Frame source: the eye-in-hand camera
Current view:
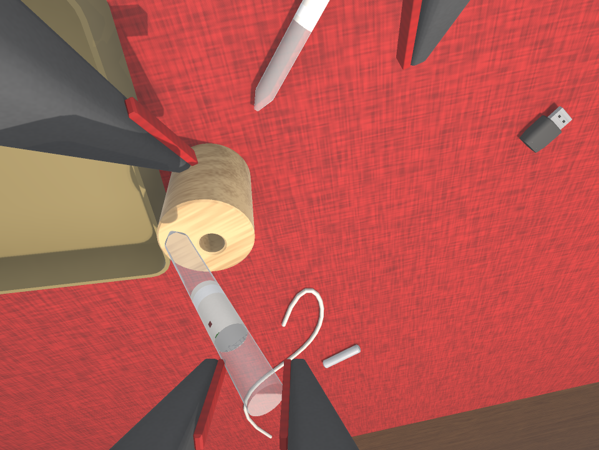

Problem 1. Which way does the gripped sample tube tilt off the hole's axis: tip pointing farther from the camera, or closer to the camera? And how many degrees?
15° farther
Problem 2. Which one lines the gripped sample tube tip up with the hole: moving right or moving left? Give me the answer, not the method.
Right
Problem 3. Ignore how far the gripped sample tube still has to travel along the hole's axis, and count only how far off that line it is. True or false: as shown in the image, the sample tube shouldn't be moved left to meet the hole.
True
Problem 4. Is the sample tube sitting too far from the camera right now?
No
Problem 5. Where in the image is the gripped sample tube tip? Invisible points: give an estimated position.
(171, 233)
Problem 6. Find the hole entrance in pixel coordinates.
(211, 244)
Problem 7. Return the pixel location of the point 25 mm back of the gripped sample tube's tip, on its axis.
(187, 260)
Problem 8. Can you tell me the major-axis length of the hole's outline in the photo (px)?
26
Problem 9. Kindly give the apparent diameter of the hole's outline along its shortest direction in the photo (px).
19
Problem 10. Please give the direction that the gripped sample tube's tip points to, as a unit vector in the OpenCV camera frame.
[-0.52, -0.43, 0.74]
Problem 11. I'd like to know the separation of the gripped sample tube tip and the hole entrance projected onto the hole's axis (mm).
10
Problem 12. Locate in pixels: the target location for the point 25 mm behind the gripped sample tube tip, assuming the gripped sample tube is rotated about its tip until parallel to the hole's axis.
(163, 273)
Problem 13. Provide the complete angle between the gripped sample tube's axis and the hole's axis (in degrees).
25
